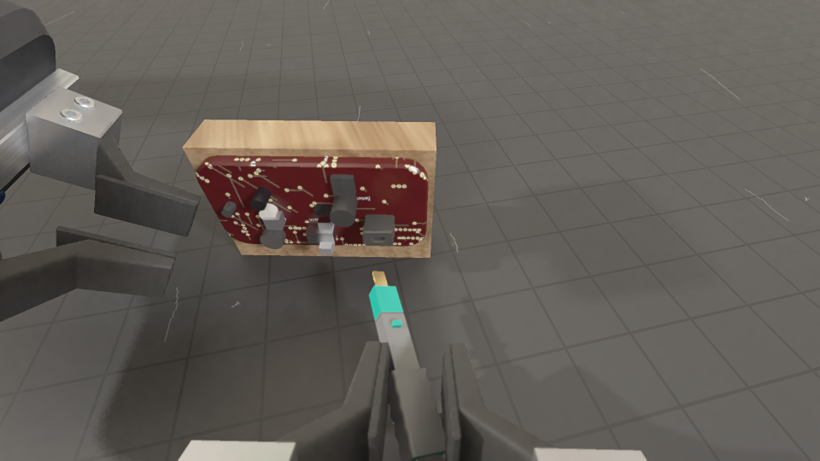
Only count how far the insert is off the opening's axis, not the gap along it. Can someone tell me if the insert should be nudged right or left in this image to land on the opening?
It should be nudged left.
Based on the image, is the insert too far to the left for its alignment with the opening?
No
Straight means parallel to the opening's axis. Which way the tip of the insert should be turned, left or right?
It should be turned to the right.
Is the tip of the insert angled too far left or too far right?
Too far left
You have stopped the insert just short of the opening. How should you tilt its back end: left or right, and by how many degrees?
Left, 17°
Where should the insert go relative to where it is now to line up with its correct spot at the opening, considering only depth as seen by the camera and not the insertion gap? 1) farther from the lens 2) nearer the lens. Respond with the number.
2
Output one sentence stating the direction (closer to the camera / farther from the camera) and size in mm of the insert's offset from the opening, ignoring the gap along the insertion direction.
The insert is 4 mm farther from the camera.
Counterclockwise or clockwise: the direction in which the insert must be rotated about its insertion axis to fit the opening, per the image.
counterclockwise
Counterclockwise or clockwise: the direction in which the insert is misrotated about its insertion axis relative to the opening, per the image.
clockwise
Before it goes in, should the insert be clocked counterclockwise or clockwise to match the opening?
counterclockwise
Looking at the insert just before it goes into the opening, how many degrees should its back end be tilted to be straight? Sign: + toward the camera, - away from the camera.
-3°
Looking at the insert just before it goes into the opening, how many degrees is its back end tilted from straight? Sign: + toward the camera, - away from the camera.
+3°
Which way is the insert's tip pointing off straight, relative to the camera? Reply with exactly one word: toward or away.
away
